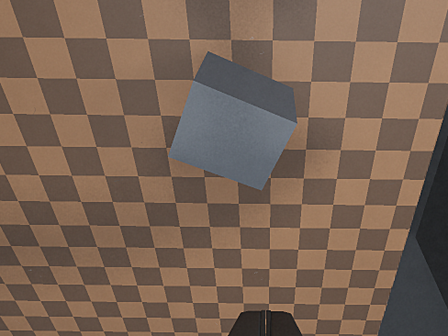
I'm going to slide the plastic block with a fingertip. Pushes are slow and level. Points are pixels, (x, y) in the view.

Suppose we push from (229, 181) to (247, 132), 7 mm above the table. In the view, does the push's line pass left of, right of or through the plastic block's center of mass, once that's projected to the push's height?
Right of it

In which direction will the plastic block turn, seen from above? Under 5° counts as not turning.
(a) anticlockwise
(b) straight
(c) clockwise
a
